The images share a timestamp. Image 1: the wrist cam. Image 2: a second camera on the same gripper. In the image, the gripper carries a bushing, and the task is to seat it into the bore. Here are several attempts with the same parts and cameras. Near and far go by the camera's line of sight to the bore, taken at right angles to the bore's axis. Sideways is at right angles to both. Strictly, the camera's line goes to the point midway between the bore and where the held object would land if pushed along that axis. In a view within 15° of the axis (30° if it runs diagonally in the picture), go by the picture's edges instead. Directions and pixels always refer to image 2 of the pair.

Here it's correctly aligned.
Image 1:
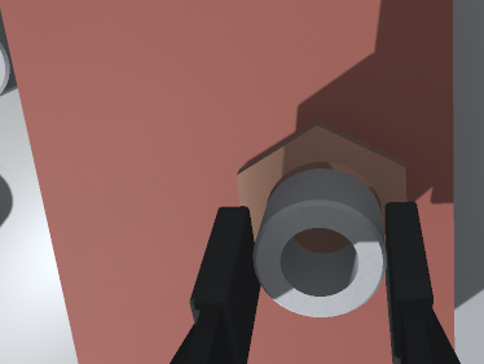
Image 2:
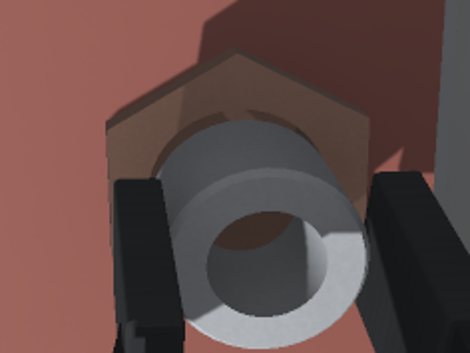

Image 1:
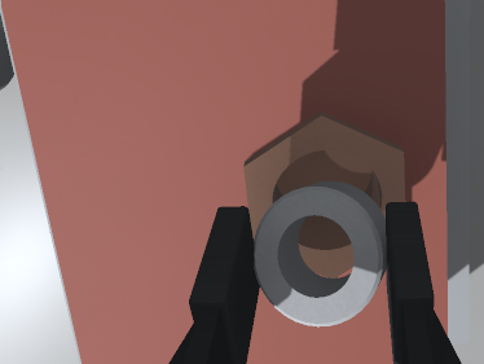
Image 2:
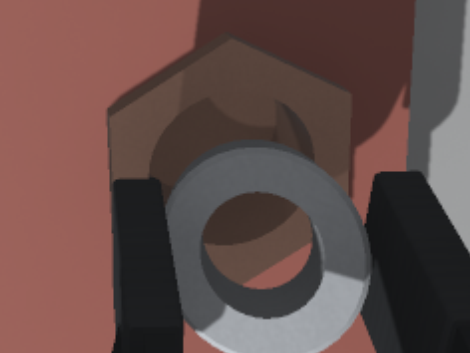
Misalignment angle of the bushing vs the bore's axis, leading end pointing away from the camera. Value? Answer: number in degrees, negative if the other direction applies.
+28
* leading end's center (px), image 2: (256, 232)

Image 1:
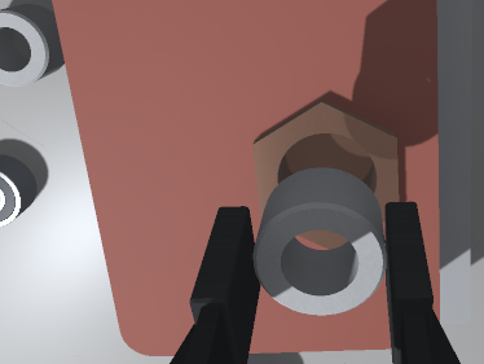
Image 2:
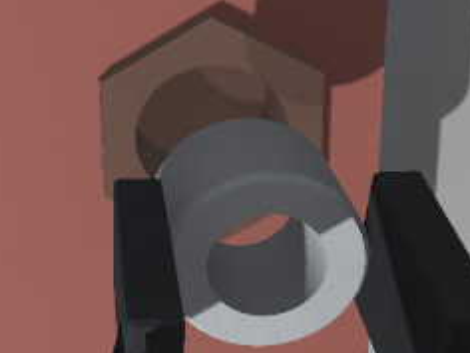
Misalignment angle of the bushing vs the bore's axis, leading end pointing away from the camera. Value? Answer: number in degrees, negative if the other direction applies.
-2
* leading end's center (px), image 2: (241, 200)

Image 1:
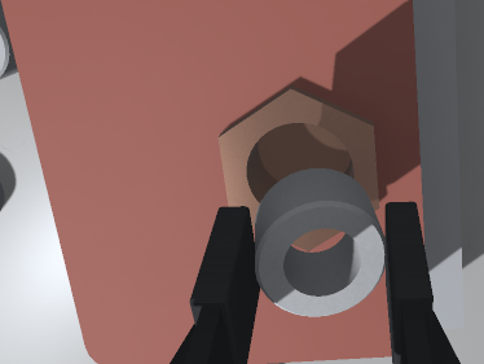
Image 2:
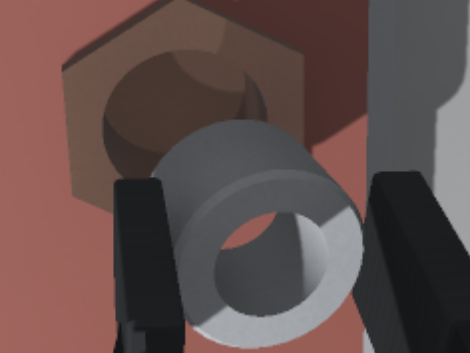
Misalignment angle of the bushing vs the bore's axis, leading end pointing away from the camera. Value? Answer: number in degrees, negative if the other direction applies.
-5
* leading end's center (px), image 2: (230, 202)

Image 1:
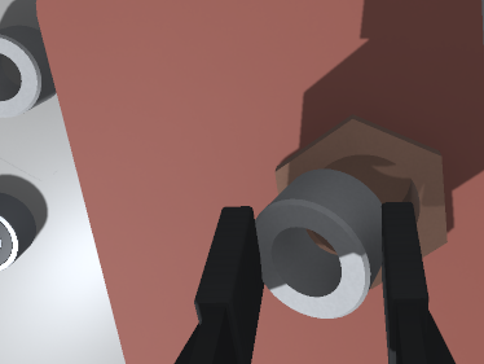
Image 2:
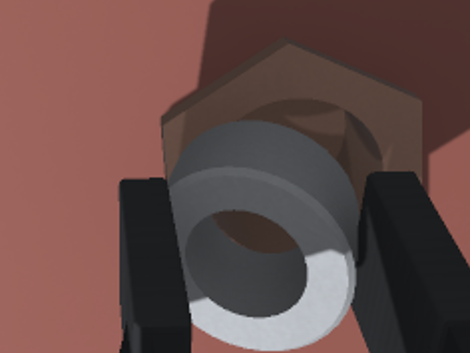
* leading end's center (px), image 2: (261, 205)

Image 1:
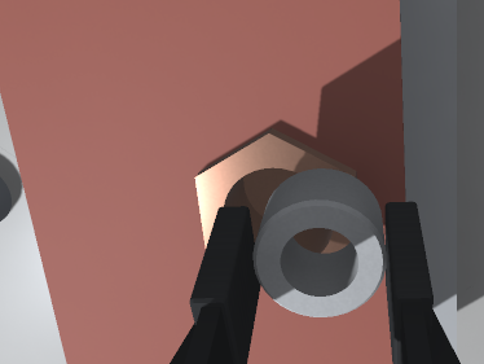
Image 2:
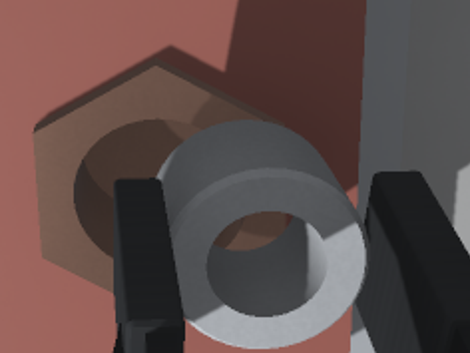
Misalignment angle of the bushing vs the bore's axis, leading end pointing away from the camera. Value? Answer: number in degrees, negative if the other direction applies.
+1
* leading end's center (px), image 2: (242, 203)
